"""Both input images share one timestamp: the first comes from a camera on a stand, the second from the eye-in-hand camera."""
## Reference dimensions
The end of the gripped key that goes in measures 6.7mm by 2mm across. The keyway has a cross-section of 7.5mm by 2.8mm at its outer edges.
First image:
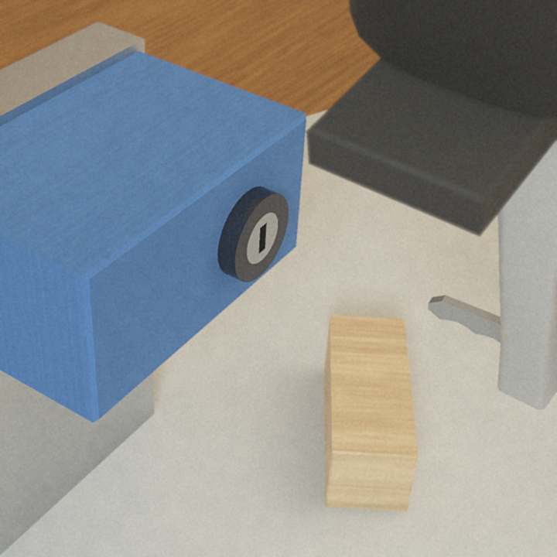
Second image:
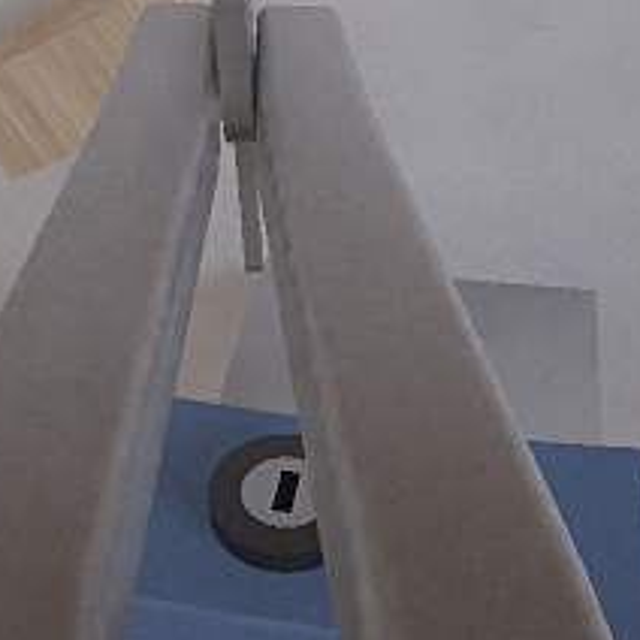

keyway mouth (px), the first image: (262, 238)
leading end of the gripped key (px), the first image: (430, 303)
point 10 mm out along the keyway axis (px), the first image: (298, 254)
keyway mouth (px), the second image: (286, 491)
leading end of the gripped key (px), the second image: (255, 266)
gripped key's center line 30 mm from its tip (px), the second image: (237, 46)
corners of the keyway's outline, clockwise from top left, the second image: (281, 470), (300, 473), (291, 513), (271, 510)
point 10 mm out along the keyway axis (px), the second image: (286, 447)
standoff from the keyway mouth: 42 mm
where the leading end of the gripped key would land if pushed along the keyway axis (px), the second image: (260, 482)
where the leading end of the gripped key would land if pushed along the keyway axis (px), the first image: (271, 234)
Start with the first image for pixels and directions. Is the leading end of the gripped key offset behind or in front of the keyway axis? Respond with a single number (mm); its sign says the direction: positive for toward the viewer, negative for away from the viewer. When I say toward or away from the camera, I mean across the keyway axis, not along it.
-4
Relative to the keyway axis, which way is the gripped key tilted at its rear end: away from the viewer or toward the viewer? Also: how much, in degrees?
away, 2°
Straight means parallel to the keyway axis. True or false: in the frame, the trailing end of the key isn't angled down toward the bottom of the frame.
True
